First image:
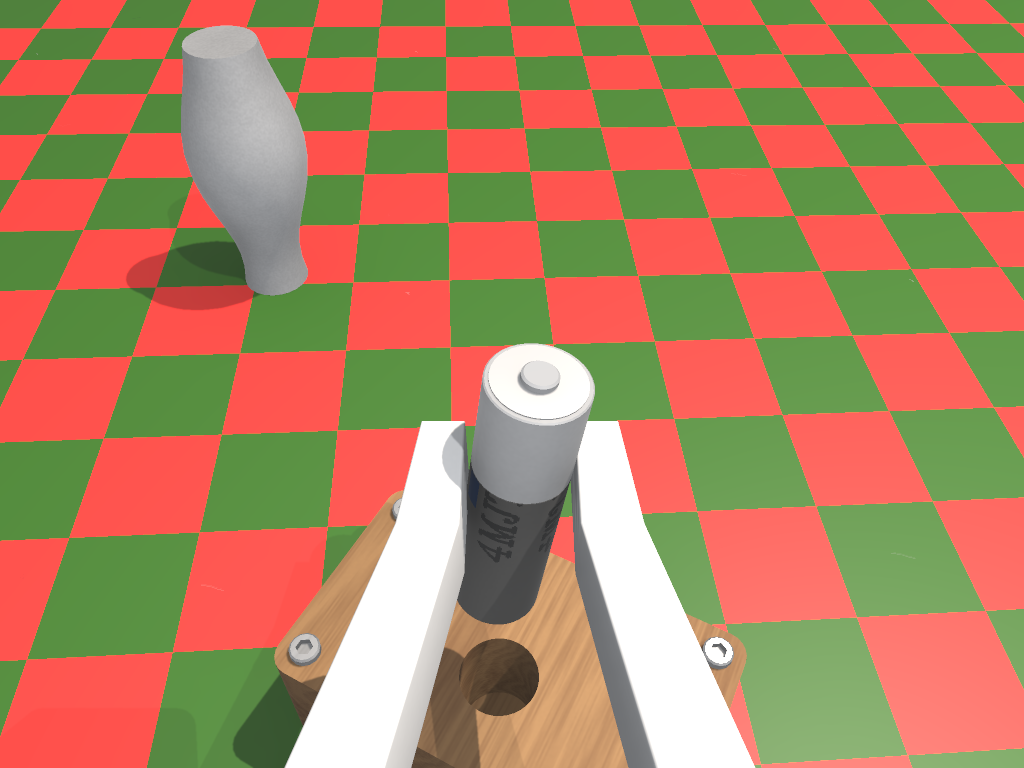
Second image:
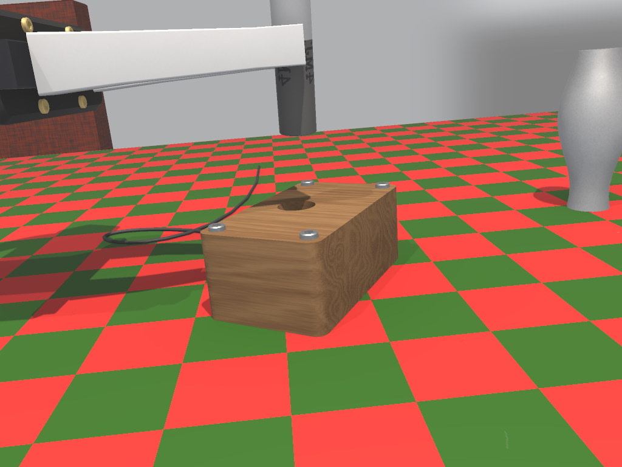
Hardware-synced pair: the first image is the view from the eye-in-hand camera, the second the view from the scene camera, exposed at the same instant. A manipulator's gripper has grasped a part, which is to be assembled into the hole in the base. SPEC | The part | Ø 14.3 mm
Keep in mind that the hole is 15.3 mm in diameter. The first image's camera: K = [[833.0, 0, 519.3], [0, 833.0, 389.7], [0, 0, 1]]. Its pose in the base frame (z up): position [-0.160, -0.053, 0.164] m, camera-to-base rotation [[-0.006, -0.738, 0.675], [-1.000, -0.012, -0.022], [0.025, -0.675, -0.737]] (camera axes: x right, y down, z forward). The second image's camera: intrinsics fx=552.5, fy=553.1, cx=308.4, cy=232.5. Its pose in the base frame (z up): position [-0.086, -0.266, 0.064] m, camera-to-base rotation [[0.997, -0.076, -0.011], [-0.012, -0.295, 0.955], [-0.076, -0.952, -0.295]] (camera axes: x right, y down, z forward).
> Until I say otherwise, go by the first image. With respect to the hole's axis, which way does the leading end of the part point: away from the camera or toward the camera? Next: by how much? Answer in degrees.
toward, 1°
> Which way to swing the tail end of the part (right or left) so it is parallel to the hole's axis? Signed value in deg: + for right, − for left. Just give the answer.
-6
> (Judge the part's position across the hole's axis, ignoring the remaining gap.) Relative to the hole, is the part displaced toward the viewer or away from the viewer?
Away from the viewer
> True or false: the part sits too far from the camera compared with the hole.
True
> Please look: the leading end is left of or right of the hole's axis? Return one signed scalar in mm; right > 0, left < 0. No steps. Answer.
-0.8
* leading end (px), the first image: [495, 586]
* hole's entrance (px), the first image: [499, 676]
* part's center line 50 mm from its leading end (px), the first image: [539, 380]
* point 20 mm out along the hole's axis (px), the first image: [499, 627]
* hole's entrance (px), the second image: [296, 205]
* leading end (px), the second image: [298, 132]
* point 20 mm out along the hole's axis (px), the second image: [292, 155]
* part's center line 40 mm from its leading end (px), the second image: [291, 20]
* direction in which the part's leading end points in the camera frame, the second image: [0.05, 0.92, 0.40]
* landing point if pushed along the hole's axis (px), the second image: [303, 204]
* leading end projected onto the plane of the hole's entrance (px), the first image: [495, 660]
